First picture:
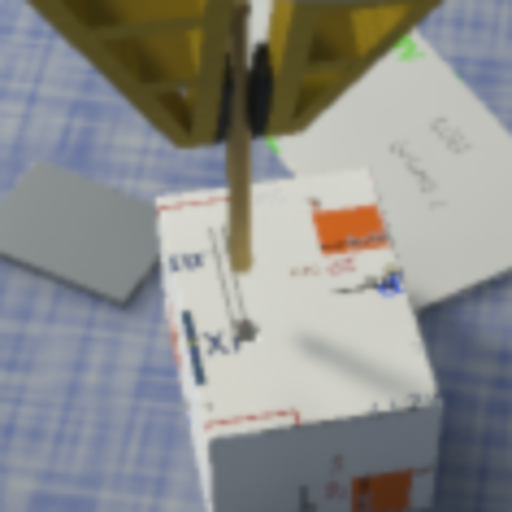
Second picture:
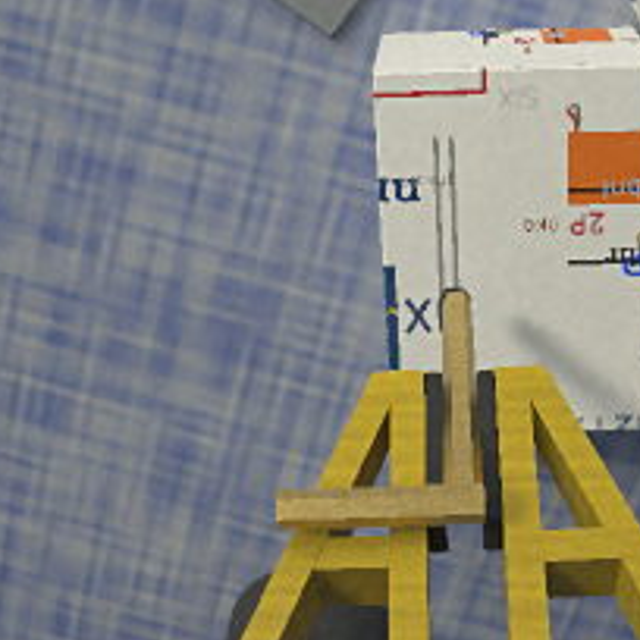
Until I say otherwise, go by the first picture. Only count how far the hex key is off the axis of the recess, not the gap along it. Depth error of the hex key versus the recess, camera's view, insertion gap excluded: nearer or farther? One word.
farther

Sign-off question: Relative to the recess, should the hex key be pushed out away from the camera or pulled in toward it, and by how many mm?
In toward the camera, 4 mm
